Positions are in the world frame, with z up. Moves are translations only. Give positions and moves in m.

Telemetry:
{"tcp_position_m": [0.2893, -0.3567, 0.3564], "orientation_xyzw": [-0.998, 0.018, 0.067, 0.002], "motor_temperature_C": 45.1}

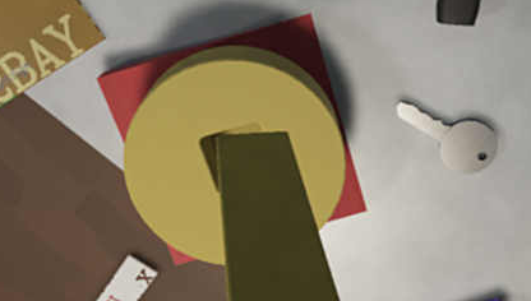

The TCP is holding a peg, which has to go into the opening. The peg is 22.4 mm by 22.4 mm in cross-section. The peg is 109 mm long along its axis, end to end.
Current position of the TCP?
[0.2893, -0.3567, 0.3564]
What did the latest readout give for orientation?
[-0.998, 0.018, 0.067, 0.002]
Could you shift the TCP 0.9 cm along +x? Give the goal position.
[0.2983, -0.3567, 0.3564]
